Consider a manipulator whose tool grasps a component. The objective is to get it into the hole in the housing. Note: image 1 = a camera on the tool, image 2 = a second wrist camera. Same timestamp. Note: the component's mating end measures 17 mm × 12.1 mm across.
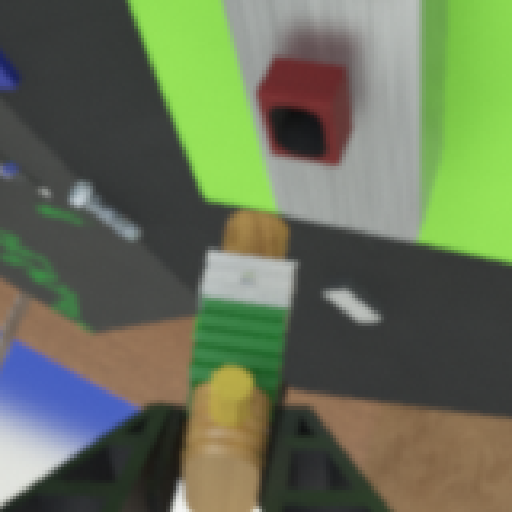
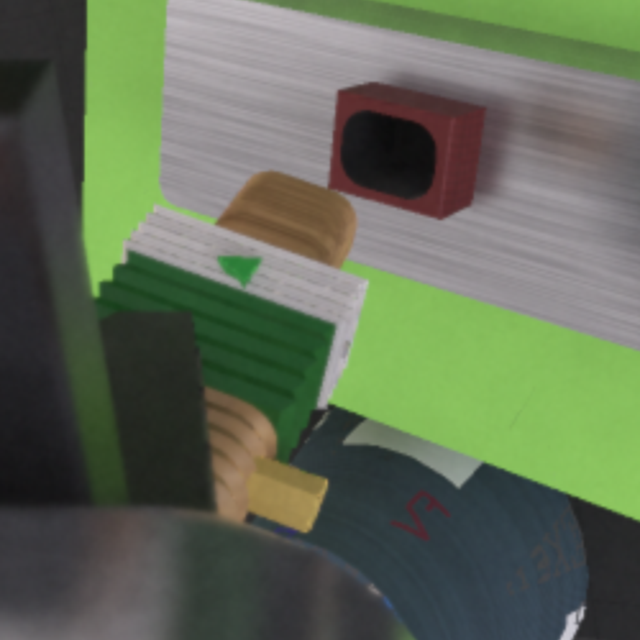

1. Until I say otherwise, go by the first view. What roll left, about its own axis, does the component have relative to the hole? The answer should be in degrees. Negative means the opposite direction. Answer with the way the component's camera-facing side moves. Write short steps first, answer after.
Across its leading end, its midline runs from (227, 236) to (284, 244)
Matched to the hole, that would run from (228, 241) to (284, 240)
So it's rolled about 12° right
Answer: -12
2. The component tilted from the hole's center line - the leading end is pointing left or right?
Left
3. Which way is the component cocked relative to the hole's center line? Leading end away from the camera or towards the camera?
Away
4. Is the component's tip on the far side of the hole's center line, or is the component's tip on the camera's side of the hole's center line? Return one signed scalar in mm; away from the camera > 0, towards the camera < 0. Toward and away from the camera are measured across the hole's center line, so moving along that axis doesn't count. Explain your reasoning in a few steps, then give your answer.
The first view: leading end at (256, 240), hole at (298, 132)
The second view: leading end at (300, 214), hole at (387, 154)
Let g be the gap along the axis, d the offset away from the first view's camera, and s the offset to the right in the first view
s ≈ 0.4 mm
In the first view it looks 23.3 mm out along the axis: 0.82 g + 0.57 d = 23.3
In the second view it looks 3.9 mm across the axis (down is positive): -0.77 d + 0.64 s = 3.9
Solving: g = 31.7 mm, d = -4.7 mm
Answer: -4.7
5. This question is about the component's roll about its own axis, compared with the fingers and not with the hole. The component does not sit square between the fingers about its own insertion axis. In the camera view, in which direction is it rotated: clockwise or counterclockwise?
Clockwise
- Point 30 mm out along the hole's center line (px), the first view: (253, 242)
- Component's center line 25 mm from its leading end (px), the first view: (241, 337)
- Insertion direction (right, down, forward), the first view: [0.26, -0.88, 0.41]
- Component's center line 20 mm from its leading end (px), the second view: (248, 293)
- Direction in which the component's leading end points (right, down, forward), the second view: [0.27, -0.54, 0.80]
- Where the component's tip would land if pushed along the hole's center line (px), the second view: (408, 172)
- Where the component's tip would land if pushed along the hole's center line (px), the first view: (304, 122)
